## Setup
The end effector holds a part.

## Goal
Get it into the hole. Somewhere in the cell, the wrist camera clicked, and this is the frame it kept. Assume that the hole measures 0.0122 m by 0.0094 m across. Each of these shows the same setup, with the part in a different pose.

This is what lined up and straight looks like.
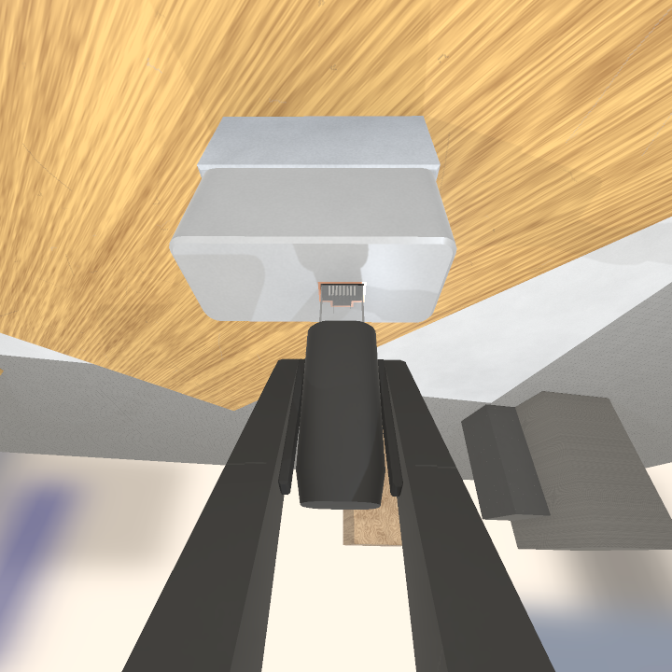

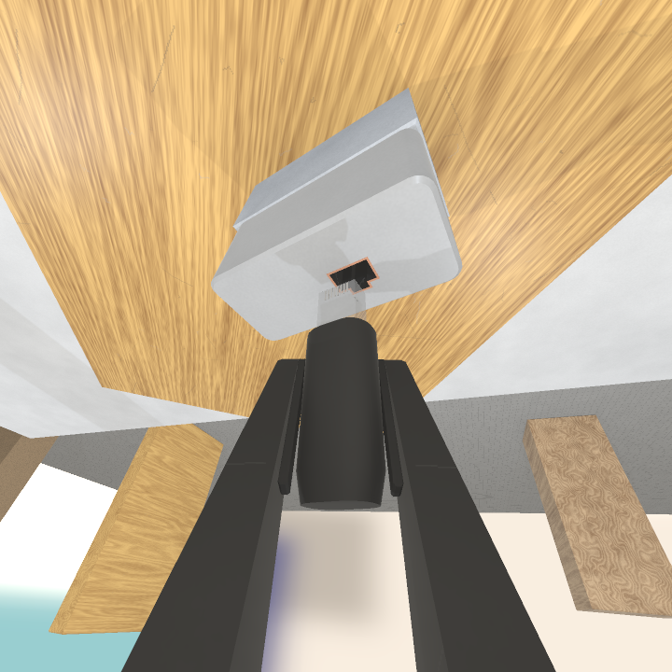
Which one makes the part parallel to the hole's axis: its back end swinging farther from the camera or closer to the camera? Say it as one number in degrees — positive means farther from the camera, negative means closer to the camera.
-5
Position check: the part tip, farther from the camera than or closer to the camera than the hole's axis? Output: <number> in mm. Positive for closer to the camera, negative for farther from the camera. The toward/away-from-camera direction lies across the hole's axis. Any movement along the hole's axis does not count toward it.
-1.9
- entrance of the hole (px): (353, 276)
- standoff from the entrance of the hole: 5.5 mm

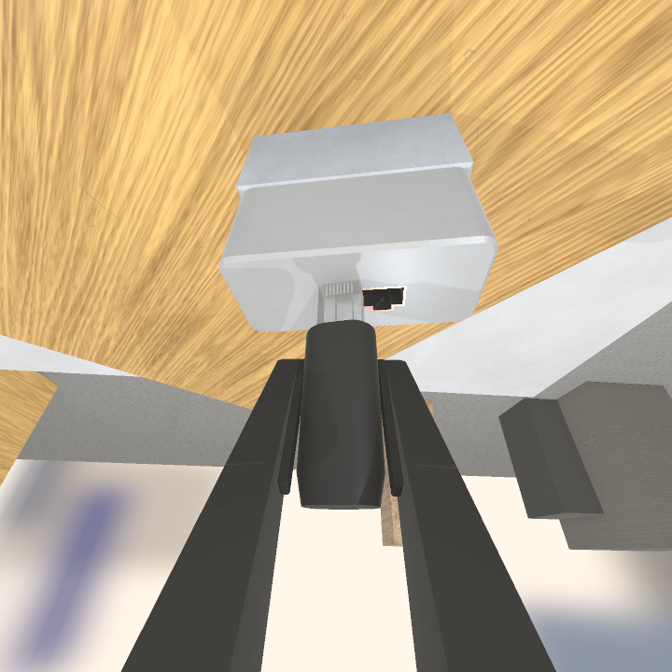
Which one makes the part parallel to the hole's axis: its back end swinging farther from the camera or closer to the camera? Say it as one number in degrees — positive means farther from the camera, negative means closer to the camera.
-3
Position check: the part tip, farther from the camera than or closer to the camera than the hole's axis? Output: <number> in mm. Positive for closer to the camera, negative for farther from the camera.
4.2
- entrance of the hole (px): (382, 297)
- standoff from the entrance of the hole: 0.4 mm

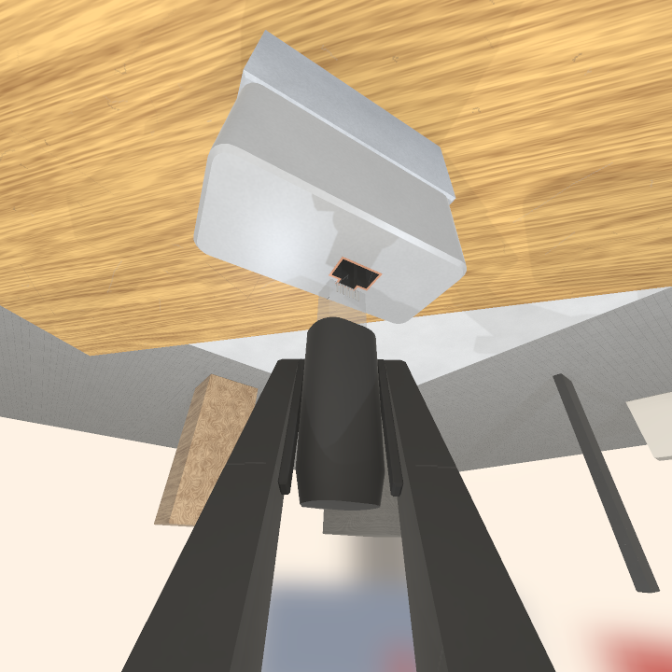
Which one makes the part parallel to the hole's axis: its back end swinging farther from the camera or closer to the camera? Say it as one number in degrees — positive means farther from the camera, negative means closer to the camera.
1
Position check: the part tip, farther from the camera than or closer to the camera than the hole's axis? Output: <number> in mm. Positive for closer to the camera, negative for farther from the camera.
-1.4
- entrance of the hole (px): (355, 274)
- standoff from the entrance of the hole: 5.9 mm

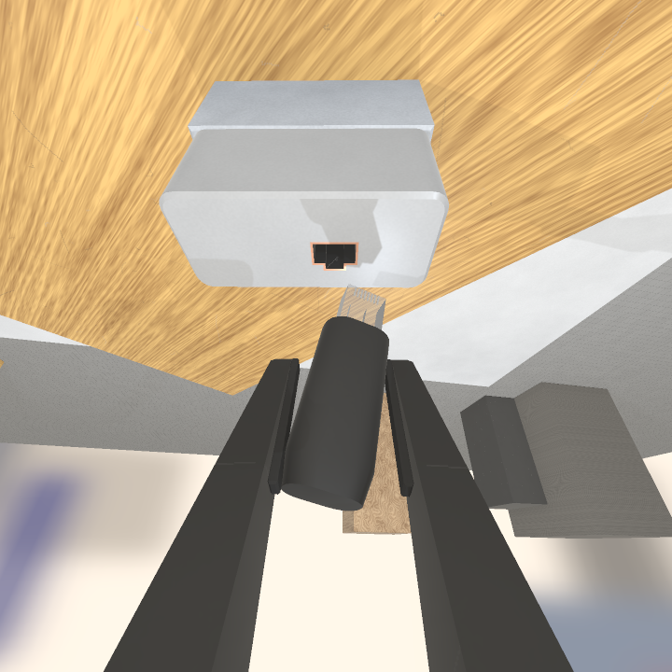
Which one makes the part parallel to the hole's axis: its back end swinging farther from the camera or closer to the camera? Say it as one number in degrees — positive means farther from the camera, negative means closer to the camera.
7
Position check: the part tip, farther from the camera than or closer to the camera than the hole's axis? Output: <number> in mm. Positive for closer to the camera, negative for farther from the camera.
-8.8
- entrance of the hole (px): (334, 254)
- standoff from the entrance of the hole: 9.3 mm

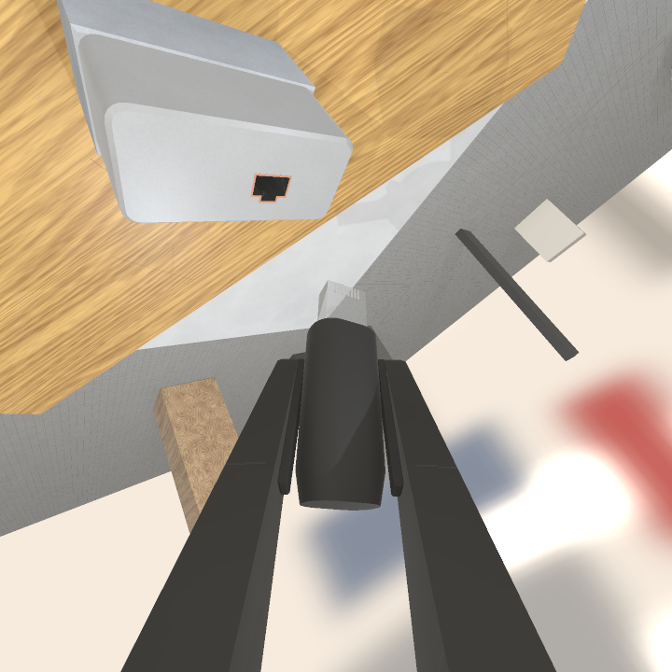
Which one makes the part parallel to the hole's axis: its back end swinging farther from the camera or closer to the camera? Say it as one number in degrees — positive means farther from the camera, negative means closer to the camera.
21
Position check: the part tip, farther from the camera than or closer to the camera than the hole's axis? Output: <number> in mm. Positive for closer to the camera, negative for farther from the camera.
-1.2
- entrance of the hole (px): (271, 186)
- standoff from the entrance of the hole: 47.7 mm

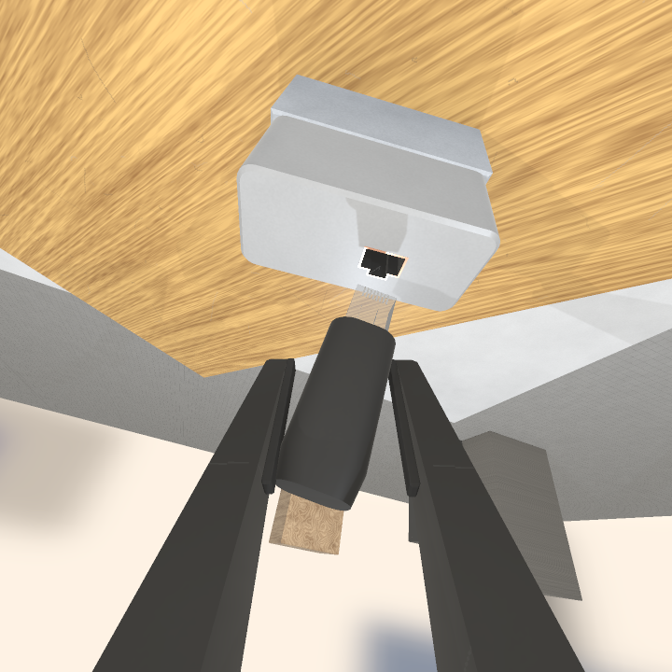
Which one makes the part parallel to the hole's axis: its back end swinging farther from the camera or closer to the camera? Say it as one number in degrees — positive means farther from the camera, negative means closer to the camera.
2
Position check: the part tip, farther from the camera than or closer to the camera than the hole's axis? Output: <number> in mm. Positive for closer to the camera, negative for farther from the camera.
-3.2
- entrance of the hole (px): (382, 262)
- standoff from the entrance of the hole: 12.0 mm

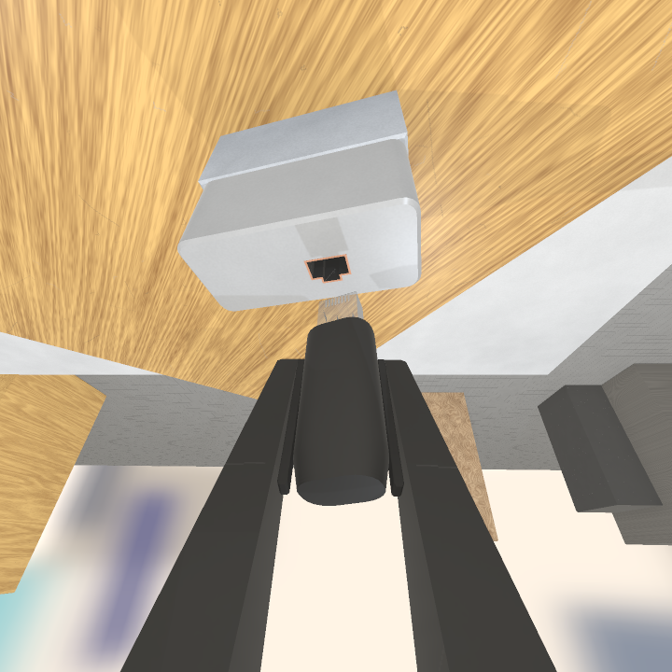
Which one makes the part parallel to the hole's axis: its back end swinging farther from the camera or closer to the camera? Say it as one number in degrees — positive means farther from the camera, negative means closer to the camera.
13
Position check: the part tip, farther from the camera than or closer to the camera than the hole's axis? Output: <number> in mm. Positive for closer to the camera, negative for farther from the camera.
-2.9
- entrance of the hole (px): (328, 267)
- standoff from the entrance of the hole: 12.8 mm
